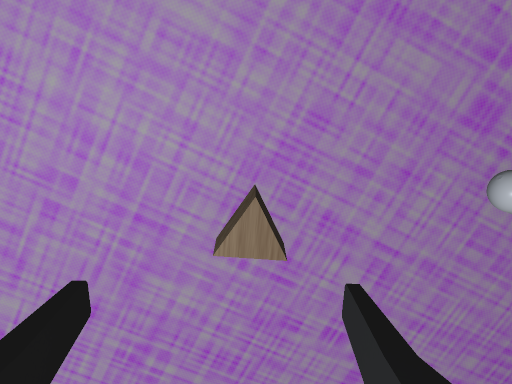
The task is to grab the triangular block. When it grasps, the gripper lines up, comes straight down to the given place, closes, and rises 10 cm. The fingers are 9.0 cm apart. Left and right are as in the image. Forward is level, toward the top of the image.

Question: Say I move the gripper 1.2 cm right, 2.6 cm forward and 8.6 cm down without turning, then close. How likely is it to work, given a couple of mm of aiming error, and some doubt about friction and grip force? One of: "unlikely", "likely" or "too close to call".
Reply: unlikely

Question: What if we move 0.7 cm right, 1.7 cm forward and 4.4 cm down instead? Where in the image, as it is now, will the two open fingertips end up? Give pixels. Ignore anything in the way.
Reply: [138, 207] and [337, 210]

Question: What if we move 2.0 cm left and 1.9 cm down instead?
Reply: [59, 269] and [283, 272]
